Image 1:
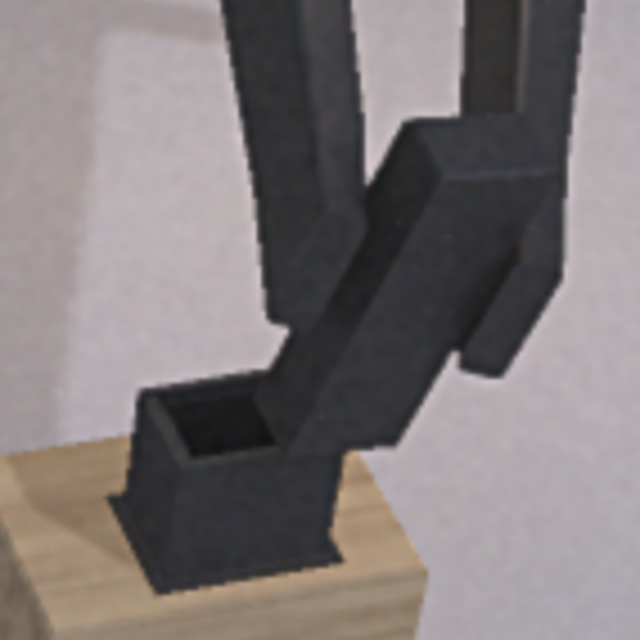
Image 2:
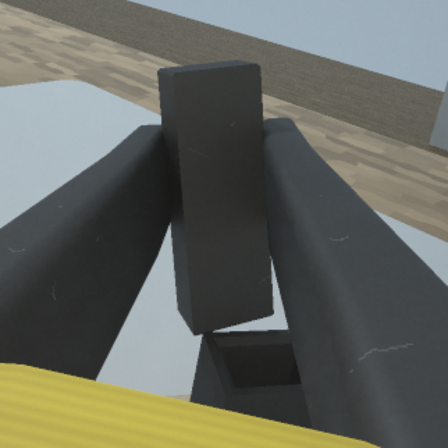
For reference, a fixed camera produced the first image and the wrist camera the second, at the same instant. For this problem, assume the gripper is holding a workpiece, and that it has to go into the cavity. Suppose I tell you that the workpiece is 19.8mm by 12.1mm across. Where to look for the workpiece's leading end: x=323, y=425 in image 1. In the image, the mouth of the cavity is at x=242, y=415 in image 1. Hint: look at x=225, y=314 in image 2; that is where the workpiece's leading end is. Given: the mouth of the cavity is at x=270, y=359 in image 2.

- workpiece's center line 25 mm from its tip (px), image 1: x=387, y=312
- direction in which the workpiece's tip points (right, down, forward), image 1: [-0.23, 0.57, 0.79]
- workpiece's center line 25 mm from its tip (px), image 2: x=218, y=214
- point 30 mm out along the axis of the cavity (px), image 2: x=297, y=244
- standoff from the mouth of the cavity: 0.45 cm
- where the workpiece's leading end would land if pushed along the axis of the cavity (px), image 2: x=221, y=330
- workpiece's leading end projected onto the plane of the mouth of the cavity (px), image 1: x=319, y=448
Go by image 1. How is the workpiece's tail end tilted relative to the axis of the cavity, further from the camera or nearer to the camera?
nearer
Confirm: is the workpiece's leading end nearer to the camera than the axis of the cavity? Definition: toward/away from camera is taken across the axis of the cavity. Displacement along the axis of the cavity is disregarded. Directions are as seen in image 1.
yes
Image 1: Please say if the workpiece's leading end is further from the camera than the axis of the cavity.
no
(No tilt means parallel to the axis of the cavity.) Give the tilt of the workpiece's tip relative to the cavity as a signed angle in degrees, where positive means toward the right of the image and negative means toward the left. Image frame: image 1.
-14°
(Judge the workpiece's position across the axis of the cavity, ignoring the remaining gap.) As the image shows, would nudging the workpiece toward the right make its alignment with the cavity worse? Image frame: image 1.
Yes
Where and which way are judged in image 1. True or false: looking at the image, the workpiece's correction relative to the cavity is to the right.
False
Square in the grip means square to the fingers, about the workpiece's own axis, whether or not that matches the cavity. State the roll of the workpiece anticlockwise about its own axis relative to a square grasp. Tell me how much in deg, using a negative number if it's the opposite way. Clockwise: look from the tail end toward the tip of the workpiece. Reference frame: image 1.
24
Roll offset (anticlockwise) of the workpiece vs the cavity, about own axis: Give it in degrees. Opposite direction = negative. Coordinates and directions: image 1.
5
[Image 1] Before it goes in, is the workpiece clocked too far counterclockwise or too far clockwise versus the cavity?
counterclockwise
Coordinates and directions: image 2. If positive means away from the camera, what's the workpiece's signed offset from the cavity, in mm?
+5.2 mm
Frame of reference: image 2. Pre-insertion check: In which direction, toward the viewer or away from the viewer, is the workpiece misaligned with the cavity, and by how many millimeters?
Away from the viewer, 5.2 mm
